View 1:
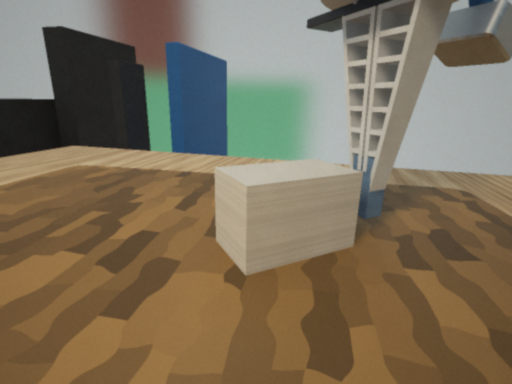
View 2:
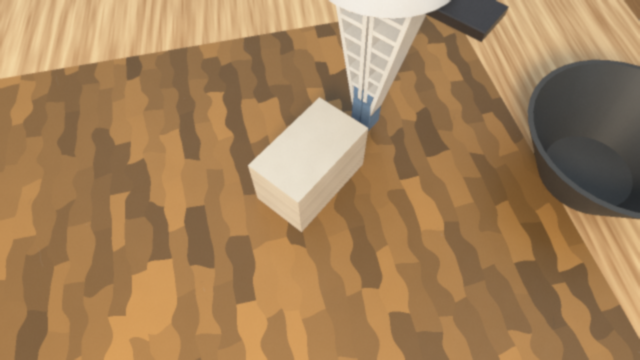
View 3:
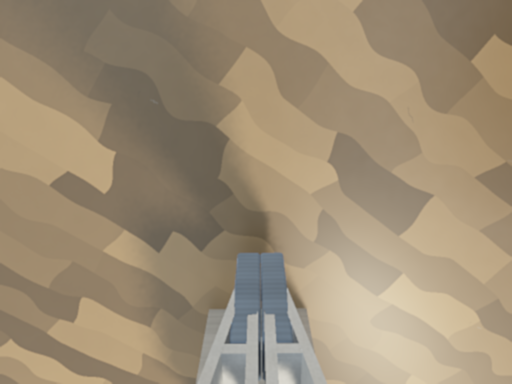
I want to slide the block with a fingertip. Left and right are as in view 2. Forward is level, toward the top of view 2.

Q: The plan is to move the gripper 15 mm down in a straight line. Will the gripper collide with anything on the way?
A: Yes
